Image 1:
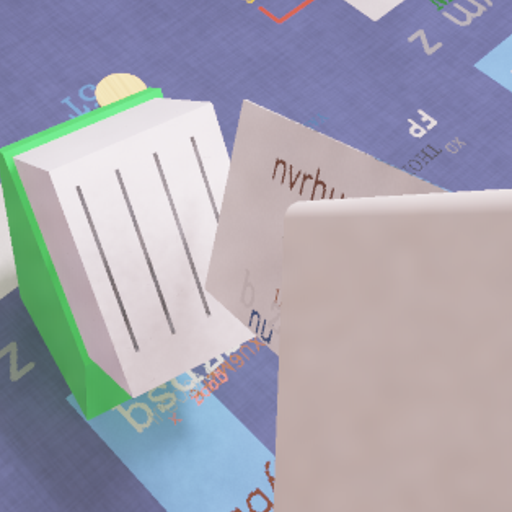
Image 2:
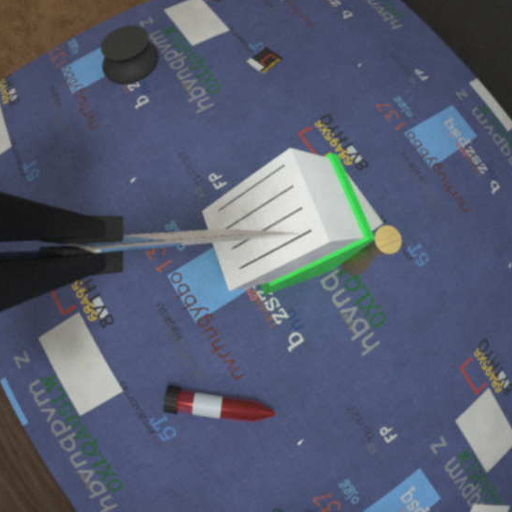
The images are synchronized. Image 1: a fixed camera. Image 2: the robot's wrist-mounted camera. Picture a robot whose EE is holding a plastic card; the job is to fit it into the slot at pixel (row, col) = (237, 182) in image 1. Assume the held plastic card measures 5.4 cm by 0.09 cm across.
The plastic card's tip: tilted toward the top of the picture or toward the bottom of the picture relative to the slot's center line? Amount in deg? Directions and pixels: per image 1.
up, 9°
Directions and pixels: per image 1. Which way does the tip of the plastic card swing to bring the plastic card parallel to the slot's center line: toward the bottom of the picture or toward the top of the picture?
down
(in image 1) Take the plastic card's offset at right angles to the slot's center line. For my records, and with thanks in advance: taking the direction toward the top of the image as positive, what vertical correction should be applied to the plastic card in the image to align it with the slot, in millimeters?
-14.7 mm
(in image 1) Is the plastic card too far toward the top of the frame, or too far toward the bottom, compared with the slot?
Too far toward the top
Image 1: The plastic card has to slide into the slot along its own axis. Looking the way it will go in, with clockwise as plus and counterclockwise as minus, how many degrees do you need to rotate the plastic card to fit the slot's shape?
-26°
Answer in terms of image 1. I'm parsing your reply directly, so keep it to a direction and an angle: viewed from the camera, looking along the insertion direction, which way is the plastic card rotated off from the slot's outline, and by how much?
clockwise 26°
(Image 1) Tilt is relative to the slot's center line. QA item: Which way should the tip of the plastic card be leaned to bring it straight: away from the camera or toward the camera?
The tip should be leaned 4° away from the camera.
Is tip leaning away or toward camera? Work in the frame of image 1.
toward
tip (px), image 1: (224, 197)
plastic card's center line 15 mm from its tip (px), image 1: (250, 215)
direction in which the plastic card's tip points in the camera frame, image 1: [-0.34, -0.35, 0.87]
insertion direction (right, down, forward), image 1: [-0.34, -0.17, 0.92]
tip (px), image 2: (258, 231)
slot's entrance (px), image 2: (264, 229)
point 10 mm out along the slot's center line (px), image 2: (252, 230)
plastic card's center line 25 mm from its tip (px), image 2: (214, 234)
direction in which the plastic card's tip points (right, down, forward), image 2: [0.74, -0.06, 0.67]
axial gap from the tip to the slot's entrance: 23.8 mm
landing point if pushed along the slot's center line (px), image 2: (287, 230)
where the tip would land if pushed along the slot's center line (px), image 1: (187, 186)
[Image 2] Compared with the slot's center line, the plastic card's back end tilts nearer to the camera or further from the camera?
further
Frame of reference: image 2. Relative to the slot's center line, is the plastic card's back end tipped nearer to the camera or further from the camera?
further
